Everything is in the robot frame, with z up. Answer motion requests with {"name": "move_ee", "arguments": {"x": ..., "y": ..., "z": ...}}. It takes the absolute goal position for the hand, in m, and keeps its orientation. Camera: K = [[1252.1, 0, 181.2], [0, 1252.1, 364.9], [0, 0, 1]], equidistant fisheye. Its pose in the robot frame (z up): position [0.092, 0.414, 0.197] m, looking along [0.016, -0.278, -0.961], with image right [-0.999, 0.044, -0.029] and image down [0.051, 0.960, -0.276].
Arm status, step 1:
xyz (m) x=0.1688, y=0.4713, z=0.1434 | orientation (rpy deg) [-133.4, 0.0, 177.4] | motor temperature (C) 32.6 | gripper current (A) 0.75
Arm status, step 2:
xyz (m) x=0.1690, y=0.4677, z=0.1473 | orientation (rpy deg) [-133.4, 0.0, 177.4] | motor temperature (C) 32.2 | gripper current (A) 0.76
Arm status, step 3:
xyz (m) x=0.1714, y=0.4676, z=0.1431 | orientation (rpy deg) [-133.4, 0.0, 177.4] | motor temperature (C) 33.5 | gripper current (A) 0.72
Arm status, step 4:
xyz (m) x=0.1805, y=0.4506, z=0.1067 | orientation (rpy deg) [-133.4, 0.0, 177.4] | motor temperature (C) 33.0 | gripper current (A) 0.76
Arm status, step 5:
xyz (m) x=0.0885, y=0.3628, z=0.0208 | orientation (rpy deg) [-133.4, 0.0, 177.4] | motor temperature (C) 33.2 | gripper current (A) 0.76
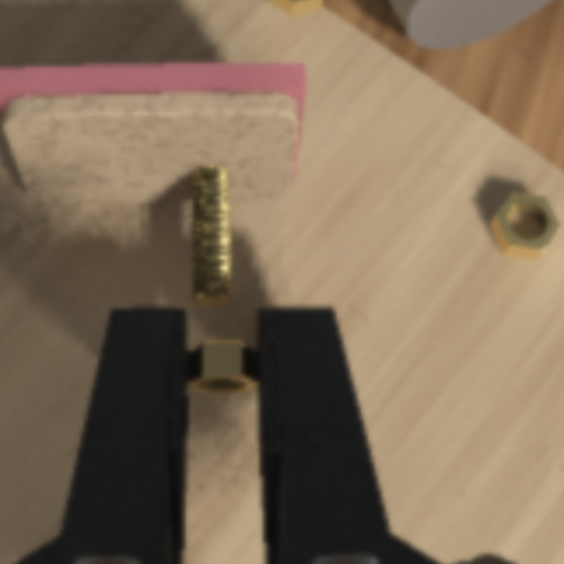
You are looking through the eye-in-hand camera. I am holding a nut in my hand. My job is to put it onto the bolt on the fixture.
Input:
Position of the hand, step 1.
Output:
x=0.1688, y=0.4713, z=0.1434
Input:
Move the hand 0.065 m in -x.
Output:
{"name": "move_ee", "arguments": {"x": 0.0235, "y": 0.3628, "z": 0.0208}}
